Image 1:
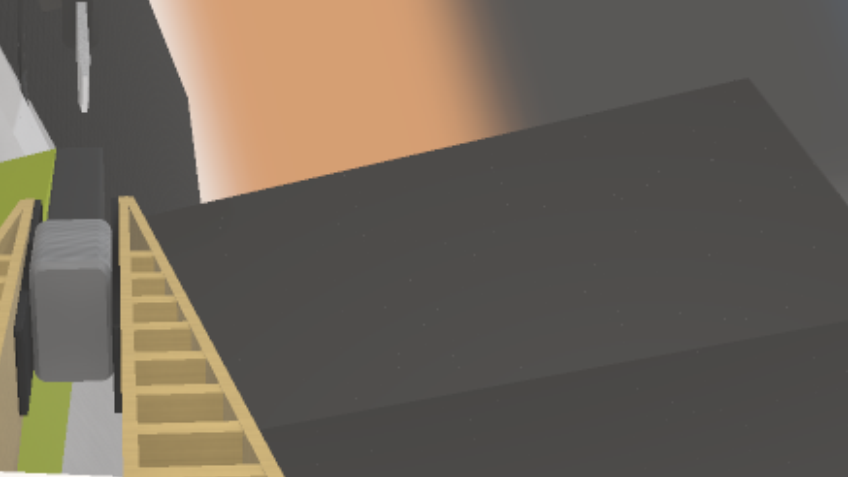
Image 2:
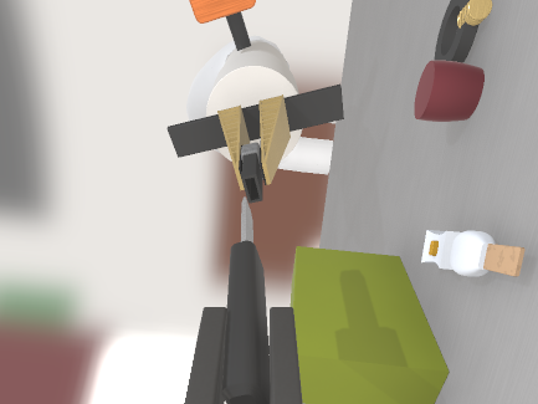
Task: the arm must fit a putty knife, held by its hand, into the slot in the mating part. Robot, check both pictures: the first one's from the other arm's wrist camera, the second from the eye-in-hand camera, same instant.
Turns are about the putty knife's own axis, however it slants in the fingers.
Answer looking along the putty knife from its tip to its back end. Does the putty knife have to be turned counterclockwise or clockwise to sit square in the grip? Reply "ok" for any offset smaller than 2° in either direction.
Counterclockwise
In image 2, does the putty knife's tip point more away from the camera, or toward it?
Away
